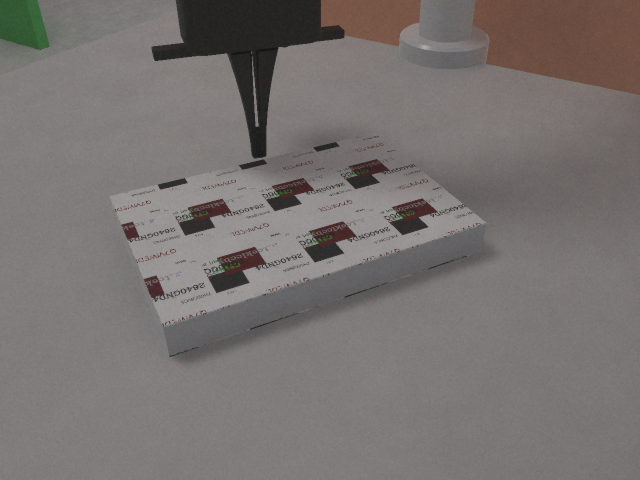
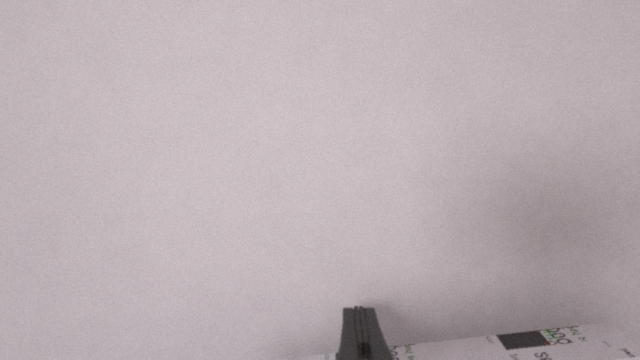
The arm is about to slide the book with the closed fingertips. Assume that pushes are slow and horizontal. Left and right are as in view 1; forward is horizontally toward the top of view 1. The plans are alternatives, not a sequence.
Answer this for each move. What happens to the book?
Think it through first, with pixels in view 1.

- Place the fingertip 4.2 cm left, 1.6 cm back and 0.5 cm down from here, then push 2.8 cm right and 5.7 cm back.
Center of mass: [292, 223]
Path: [197, 174] to [227, 220]
Looking along the push, its line passes 3.3 cm right of the center of mass.
Pushing on the right turns it counterclockwise.
Answer: It slides, and turns counterclockwise by about 15° (seen from above).

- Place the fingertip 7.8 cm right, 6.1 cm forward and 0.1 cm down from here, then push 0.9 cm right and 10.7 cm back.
Center of mass: [292, 223]
Path: [363, 119] to [386, 190]
Looking along the push, its line passes 6.3 cm left of the center of mass.
Pushing on the left turns it clockwise.
Answer: It slides, and turns clockwise by about 25° (seen from above).

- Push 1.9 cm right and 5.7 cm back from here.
Center of mass: [292, 223]
Path: [259, 156] to [282, 199]
Looking along the push, its line passes 0.1 cm left of the center of mass.
That leaves almost no lever to turn it.
Answer: It slides along with almost no turn.
